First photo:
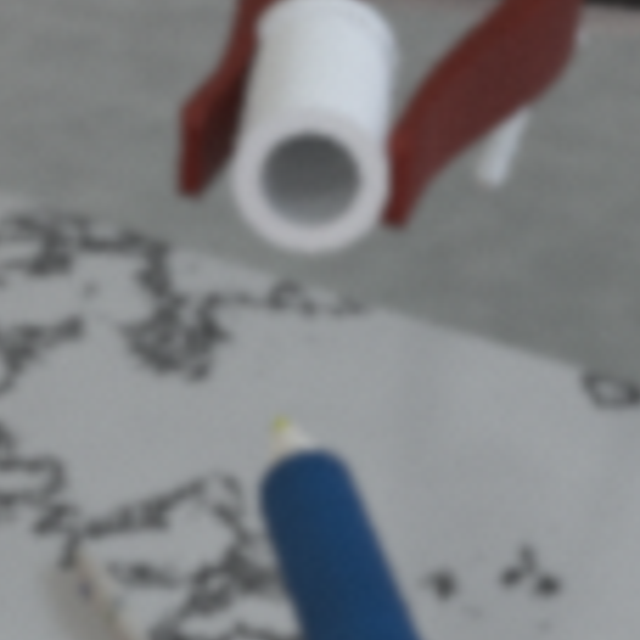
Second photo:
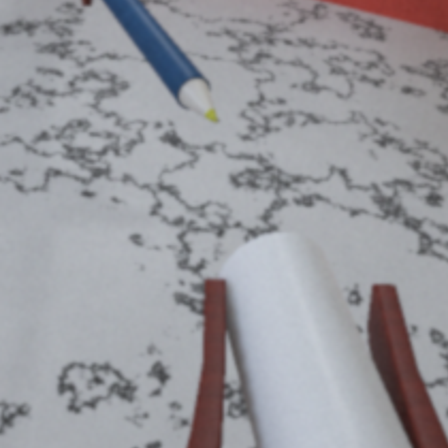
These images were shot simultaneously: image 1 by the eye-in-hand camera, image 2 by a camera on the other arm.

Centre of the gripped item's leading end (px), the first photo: [279, 422]
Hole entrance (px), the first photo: [310, 180]
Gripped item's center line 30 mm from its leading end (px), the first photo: [340, 584]
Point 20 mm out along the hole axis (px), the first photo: [304, 241]
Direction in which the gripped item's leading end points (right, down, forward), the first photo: [-0.21, -0.30, 0.93]
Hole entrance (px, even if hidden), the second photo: [273, 278]
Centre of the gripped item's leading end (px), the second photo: [216, 121]
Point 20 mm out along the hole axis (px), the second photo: [246, 203]
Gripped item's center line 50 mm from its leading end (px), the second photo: [147, 34]
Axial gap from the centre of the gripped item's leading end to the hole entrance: 56.4 mm
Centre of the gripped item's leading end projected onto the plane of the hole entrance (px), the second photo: [277, 299]
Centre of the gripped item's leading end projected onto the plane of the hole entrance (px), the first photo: [300, 214]

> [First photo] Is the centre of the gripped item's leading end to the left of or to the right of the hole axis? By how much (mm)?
Left, 0.9 mm

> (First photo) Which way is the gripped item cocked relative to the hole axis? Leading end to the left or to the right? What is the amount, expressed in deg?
Left, 14 degrees

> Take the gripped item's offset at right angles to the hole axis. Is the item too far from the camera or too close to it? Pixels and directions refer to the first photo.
Too far from the camera, by 5.0 mm.

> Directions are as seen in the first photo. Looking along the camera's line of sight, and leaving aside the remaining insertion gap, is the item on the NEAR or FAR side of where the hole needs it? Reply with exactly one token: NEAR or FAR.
FAR
